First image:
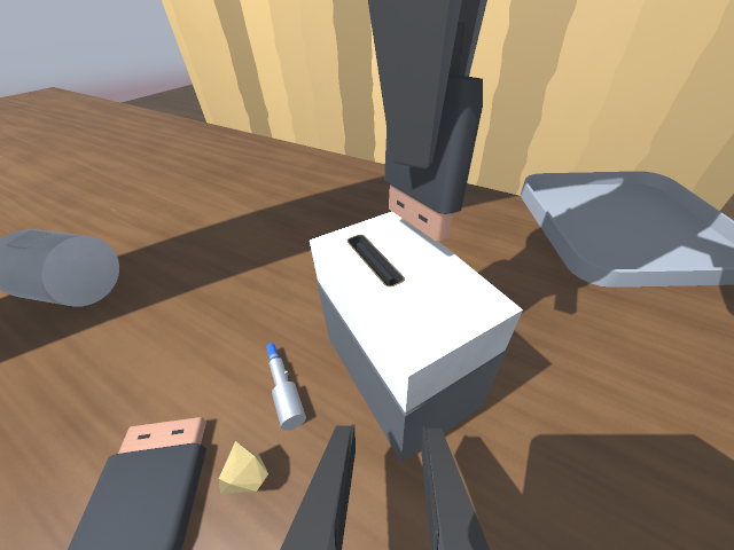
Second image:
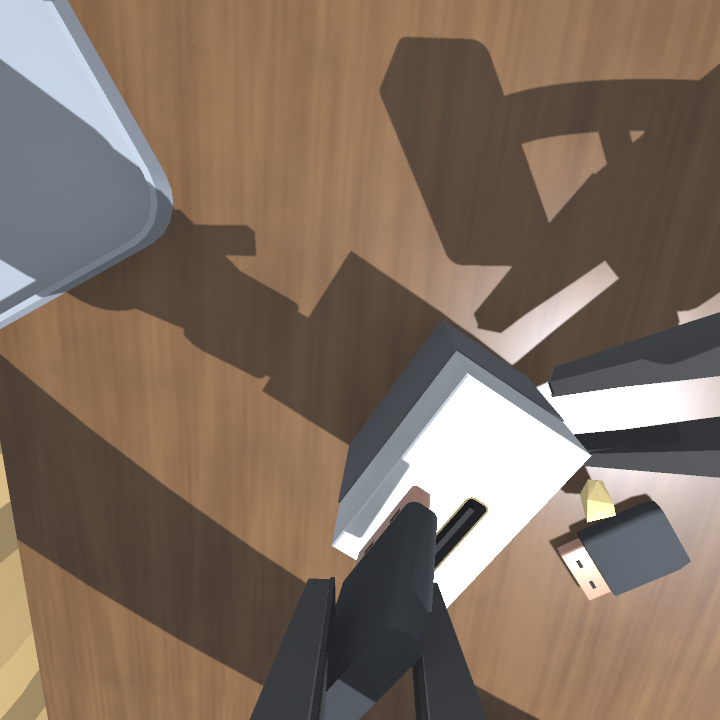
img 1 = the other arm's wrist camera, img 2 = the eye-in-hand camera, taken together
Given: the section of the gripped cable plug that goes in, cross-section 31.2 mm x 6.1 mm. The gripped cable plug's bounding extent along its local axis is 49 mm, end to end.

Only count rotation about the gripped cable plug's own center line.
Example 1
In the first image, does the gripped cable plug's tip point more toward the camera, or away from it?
away
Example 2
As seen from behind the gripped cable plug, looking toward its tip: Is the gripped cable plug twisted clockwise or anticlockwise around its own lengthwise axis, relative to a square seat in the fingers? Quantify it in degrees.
clockwise, 32 degrees
